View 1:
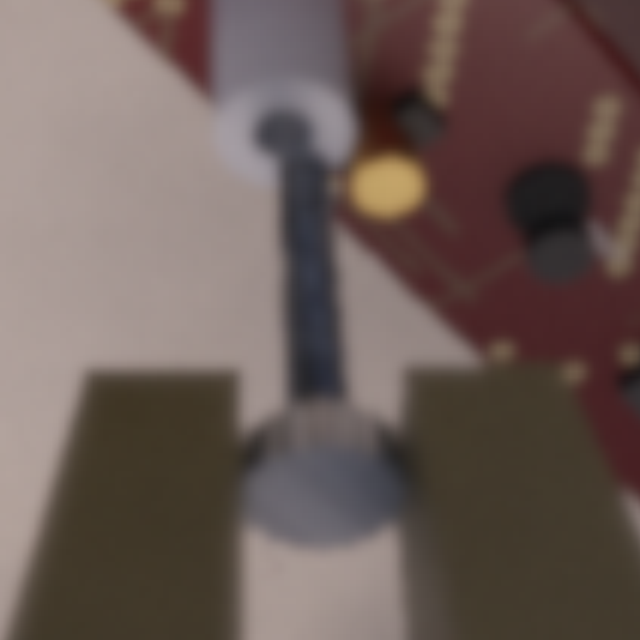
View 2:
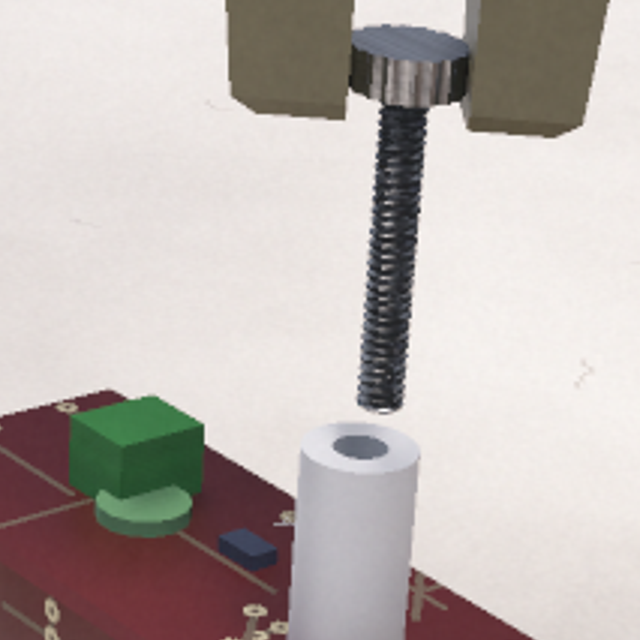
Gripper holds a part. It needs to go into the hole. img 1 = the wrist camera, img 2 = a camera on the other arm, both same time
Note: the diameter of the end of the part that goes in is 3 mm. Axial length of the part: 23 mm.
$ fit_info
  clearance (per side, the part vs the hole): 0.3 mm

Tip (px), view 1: [304, 167]
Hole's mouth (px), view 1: [283, 134]
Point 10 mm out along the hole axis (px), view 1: [289, 257]
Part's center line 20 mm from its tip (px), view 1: [320, 449]
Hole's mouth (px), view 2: [360, 447]
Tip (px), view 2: [379, 405]
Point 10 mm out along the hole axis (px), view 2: [372, 297]
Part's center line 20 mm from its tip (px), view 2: [405, 92]
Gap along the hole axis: 2.9 mm
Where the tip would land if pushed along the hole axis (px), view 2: [376, 448]
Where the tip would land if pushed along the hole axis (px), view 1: [302, 133]

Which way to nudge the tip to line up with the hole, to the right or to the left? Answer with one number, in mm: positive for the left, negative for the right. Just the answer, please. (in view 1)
1.0

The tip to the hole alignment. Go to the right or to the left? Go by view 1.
Left

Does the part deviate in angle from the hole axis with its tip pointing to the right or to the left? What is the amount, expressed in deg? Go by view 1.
0°
